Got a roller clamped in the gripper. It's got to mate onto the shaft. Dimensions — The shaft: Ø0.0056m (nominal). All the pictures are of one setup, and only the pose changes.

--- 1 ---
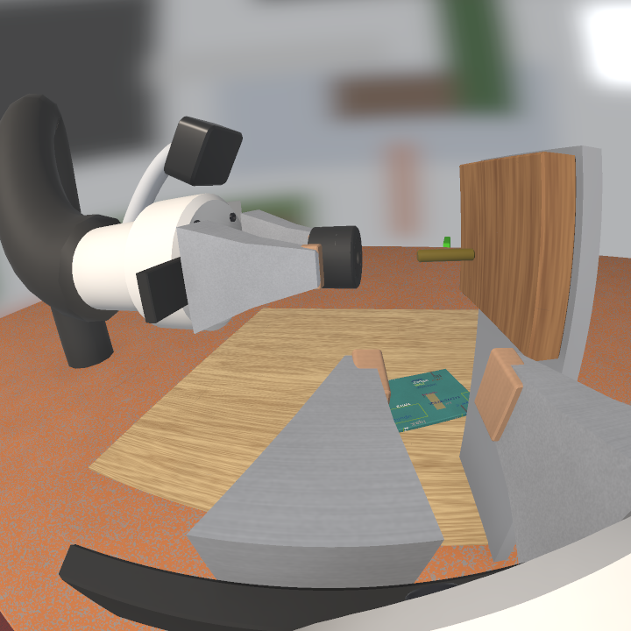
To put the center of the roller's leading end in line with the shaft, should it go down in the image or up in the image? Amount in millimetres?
down, 0.7 mm
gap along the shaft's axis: 26.1 mm

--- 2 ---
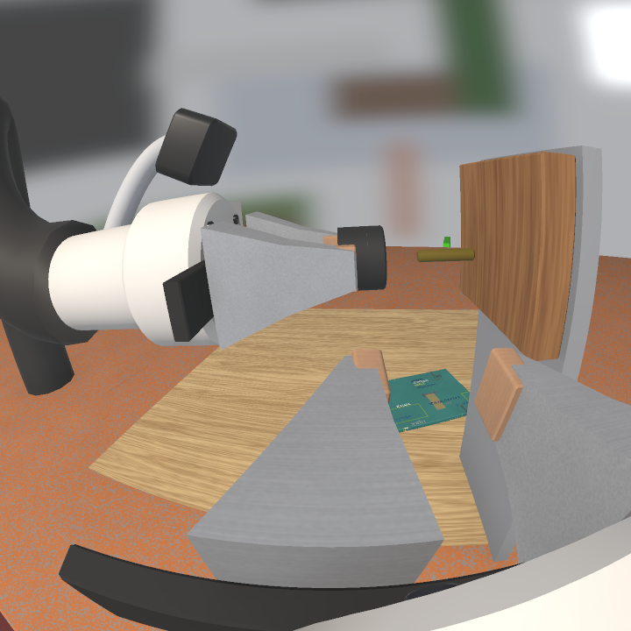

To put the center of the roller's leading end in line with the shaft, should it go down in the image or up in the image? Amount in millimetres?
0.0 mm
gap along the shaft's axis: 15.0 mm

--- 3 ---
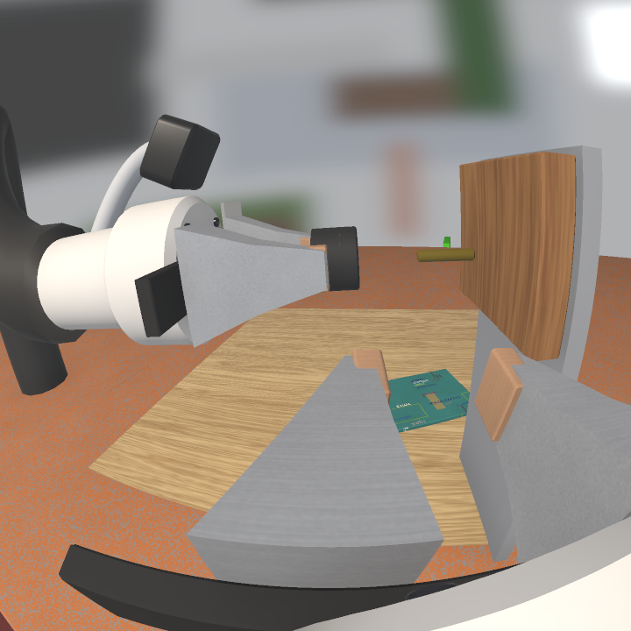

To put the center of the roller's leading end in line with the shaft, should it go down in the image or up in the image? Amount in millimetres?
down, 0.3 mm
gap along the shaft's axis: 26.1 mm

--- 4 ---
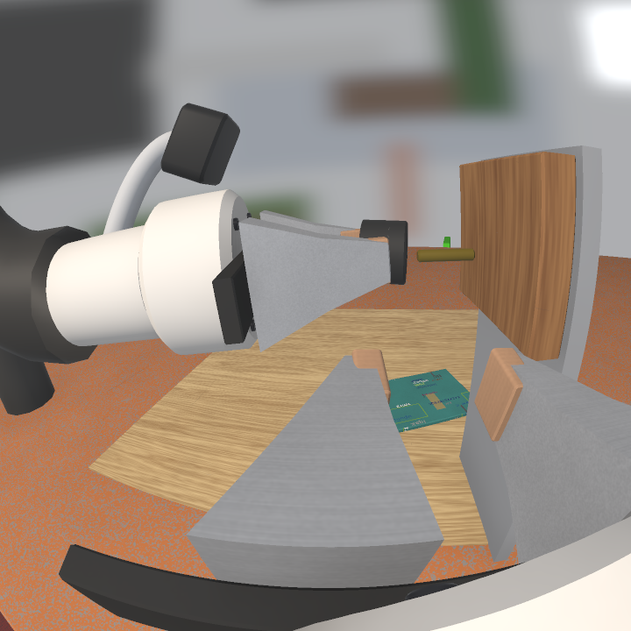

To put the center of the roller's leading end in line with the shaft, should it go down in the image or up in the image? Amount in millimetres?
down, 1.5 mm
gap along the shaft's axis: 4.8 mm

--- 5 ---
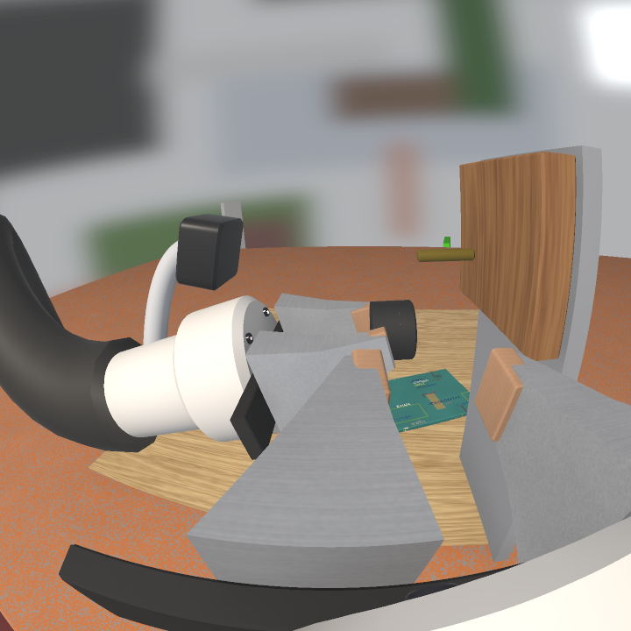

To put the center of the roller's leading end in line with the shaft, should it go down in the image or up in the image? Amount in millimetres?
up, 33.1 mm
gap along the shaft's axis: 2.2 mm

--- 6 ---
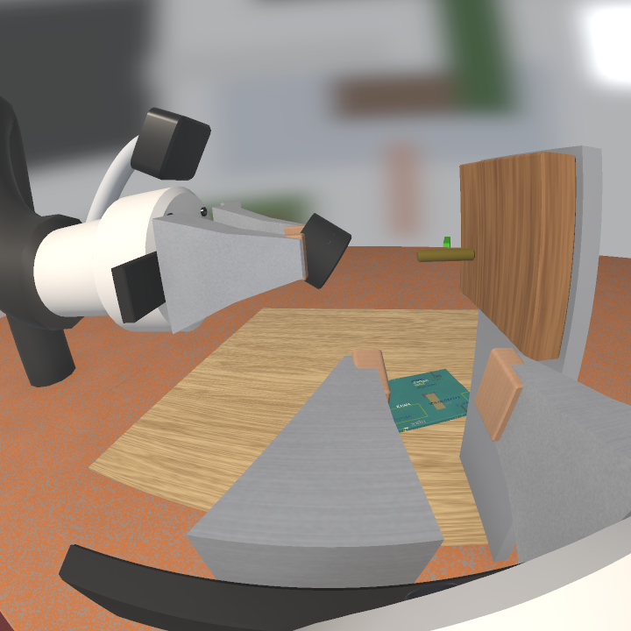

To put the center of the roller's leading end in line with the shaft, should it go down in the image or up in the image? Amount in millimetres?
up, 1.3 mm
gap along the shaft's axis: 35.9 mm

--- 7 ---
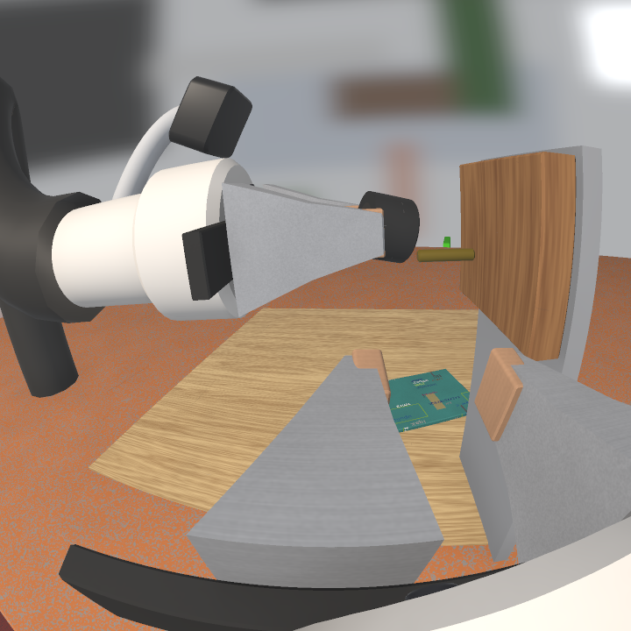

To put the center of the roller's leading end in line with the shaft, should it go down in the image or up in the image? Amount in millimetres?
down, 10.9 mm
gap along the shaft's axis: 5.0 mm

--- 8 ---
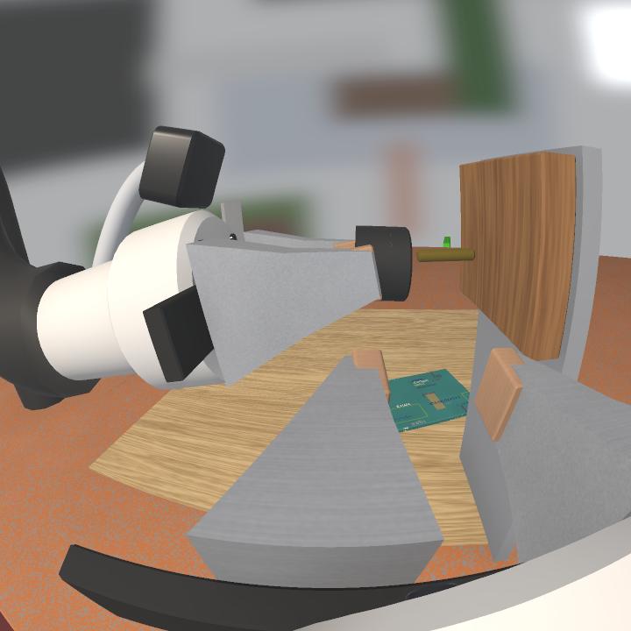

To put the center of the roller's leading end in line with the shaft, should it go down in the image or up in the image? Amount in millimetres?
up, 3.2 mm
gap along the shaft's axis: 8.5 mm
